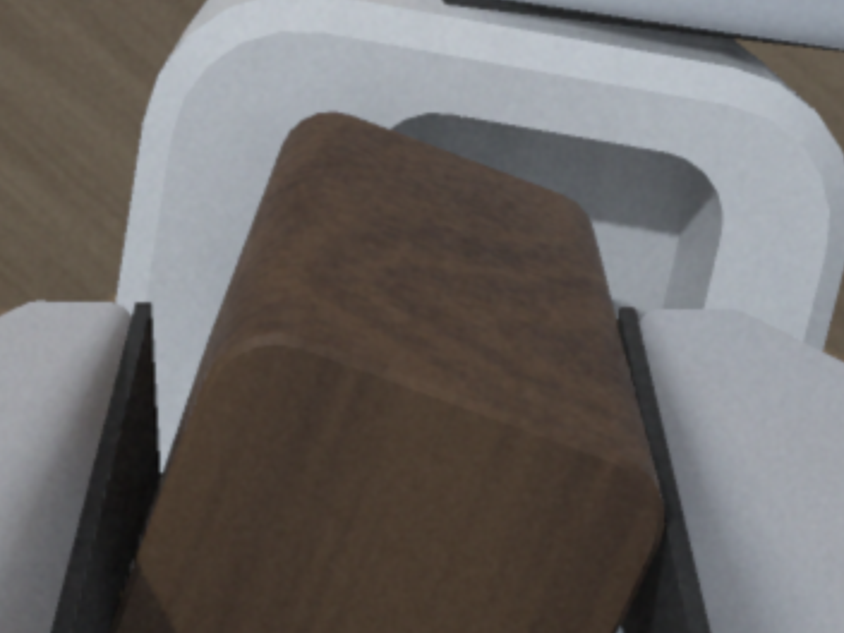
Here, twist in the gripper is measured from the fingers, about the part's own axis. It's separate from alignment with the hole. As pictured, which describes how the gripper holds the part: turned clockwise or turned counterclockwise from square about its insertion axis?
It's held turned clockwise from square.
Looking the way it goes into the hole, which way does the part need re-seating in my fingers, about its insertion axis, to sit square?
Counterclockwise
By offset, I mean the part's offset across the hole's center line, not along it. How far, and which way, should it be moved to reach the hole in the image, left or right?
6.4 mm right
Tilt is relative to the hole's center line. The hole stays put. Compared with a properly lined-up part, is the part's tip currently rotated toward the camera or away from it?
The tip is rotated 2° toward the camera.
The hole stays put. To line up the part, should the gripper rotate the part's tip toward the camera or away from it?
Rotate the tip 2° away from the camera.
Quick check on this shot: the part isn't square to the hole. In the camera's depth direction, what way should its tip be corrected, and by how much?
Away from the camera, 2°
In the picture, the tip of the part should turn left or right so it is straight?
left
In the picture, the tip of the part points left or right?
right
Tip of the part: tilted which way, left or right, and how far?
2° to the right
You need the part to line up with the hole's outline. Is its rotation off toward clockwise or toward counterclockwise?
It's off toward clockwise.
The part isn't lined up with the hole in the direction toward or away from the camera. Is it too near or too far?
Too near
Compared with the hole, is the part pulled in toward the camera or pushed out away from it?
Pulled in
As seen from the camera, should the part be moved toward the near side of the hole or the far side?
far
